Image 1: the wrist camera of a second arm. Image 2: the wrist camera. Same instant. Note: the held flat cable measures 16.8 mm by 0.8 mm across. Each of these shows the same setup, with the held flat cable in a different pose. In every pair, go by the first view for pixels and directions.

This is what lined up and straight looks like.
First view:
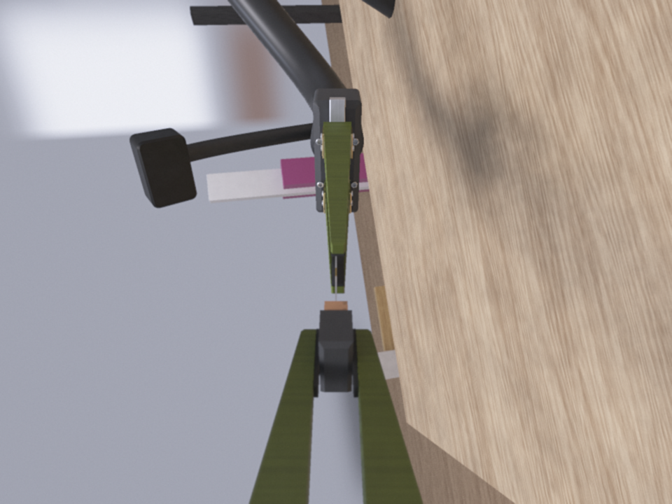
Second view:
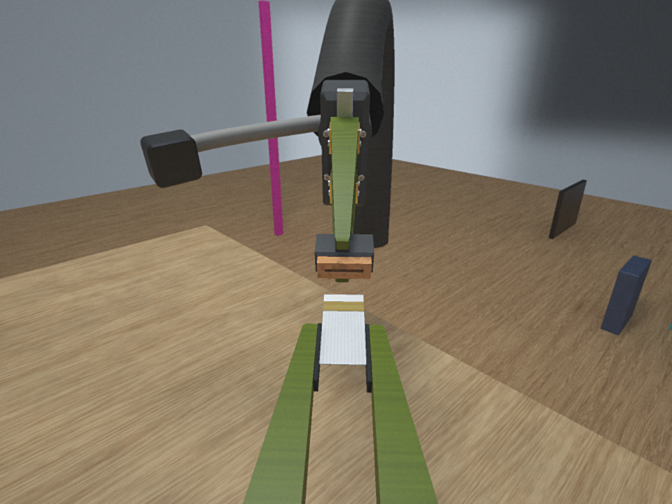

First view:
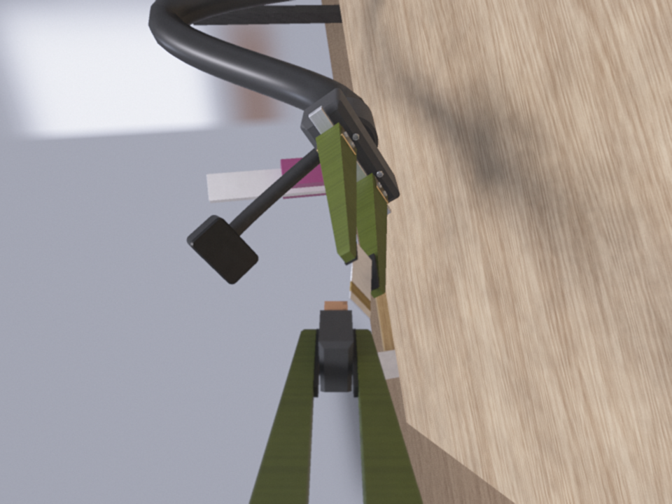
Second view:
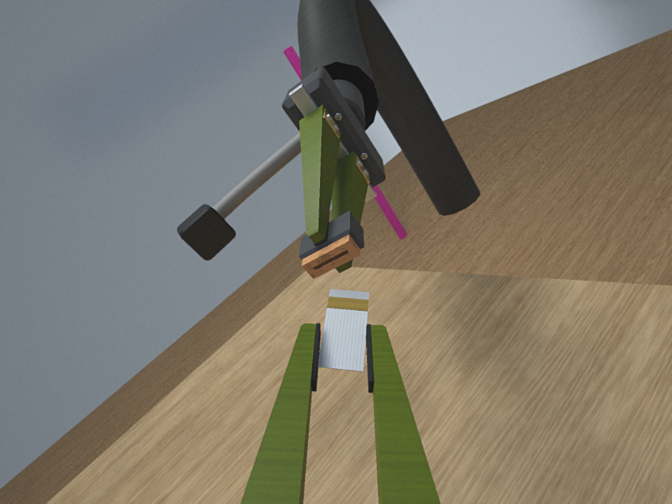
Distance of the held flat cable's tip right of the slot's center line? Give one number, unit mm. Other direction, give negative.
+10.4
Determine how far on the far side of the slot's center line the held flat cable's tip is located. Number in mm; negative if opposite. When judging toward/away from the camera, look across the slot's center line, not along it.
+3.7
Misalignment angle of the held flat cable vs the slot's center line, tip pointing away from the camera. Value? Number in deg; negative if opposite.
+9
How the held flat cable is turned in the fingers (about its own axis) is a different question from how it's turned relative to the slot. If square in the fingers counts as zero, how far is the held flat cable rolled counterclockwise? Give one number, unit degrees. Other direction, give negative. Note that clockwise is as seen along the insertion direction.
0
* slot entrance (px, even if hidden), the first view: [335, 323]
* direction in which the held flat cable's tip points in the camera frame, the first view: [-0.08, 0.70, -0.71]

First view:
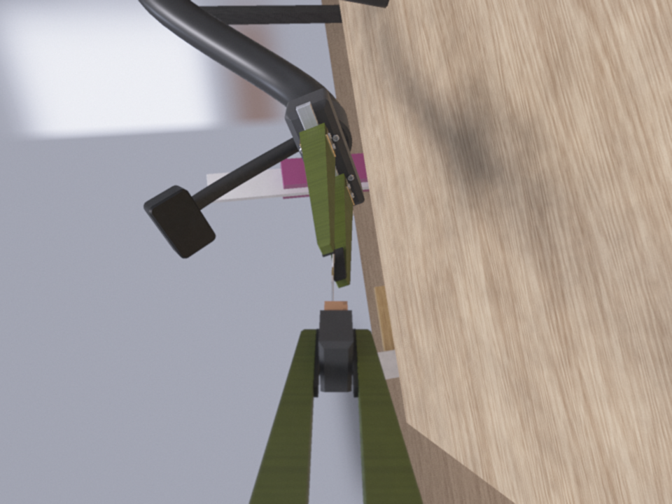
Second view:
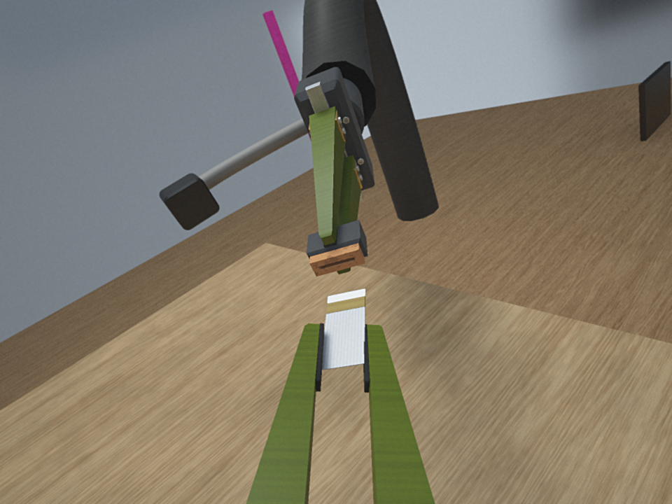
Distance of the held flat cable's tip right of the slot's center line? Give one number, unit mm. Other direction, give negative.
-1.7
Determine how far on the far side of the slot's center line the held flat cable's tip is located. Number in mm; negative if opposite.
+5.2
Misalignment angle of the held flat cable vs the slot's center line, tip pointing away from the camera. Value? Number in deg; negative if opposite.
+4
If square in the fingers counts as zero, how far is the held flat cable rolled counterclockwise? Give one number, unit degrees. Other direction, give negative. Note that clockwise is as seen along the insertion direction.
+20
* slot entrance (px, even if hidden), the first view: [335, 323]
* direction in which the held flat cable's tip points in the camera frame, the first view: [-0.01, 0.63, -0.78]

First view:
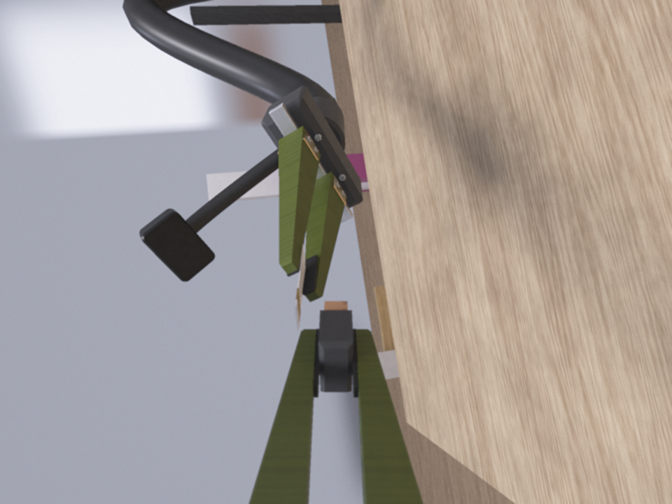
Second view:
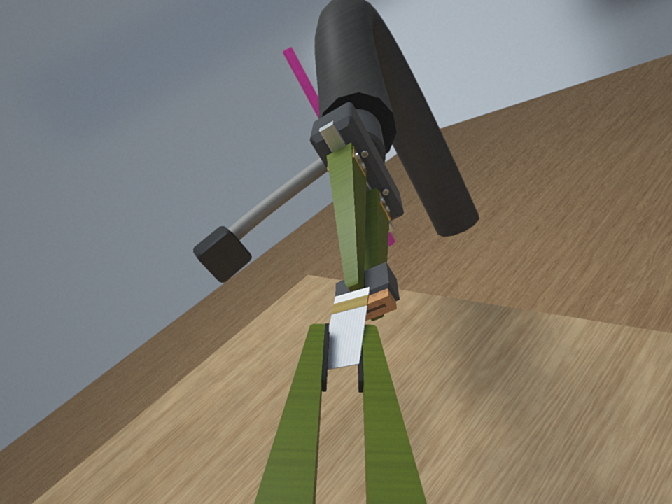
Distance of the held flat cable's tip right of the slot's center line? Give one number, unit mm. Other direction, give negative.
-16.4
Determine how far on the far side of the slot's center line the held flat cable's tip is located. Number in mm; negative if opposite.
+2.0
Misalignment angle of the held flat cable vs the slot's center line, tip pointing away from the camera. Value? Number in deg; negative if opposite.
+10
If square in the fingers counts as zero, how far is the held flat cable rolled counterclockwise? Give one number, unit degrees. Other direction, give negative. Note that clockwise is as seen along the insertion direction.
+31
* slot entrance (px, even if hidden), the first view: [335, 323]
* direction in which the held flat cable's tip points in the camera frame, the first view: [-0.03, 0.71, -0.70]
